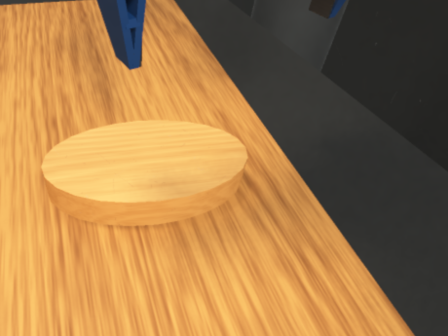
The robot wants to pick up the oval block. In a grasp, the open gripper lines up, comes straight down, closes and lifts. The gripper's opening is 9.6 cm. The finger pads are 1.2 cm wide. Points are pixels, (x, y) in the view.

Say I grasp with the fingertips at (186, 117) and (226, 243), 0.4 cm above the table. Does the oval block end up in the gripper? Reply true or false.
true
